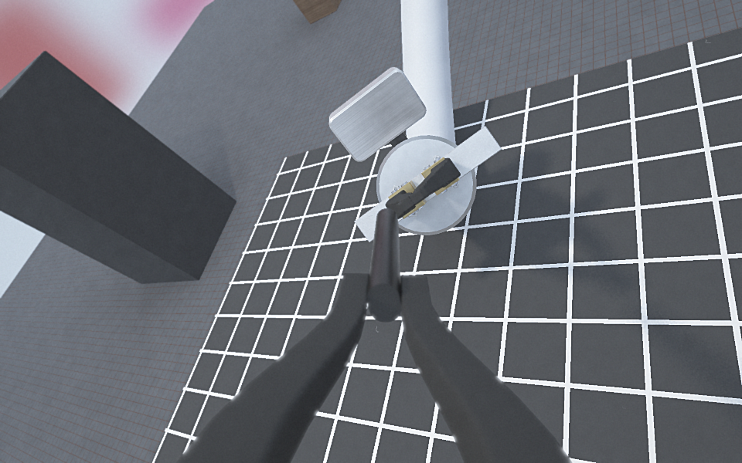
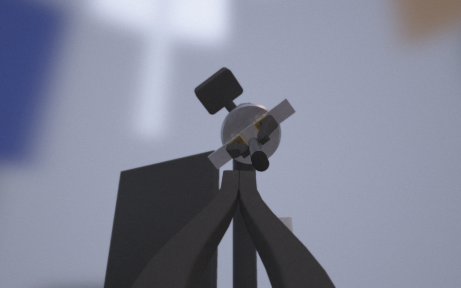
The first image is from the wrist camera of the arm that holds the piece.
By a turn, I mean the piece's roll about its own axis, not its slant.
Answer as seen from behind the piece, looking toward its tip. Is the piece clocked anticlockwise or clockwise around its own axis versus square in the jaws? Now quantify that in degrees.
Anticlockwise, 13°
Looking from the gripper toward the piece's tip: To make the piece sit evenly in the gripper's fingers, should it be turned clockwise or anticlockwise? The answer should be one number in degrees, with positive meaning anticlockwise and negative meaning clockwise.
-13
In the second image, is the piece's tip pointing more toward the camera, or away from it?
Toward
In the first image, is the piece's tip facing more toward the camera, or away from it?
Away
